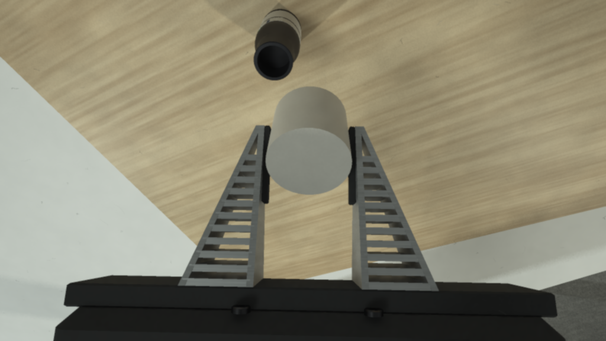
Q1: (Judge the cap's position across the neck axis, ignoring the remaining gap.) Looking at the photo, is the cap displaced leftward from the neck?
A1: No
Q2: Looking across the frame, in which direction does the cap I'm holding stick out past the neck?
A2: To the right.
